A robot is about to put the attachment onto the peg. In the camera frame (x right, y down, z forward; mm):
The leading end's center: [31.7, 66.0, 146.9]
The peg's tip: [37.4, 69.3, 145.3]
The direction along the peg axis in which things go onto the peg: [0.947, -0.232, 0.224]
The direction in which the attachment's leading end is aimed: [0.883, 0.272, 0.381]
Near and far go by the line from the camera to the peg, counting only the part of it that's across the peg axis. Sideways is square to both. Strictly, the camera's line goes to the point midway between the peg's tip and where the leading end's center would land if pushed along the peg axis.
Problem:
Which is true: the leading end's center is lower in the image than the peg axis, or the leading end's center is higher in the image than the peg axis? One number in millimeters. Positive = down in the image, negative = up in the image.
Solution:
-5
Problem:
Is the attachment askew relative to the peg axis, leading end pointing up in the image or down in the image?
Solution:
Down
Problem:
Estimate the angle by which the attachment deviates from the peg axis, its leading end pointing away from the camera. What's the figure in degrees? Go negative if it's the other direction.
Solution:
25
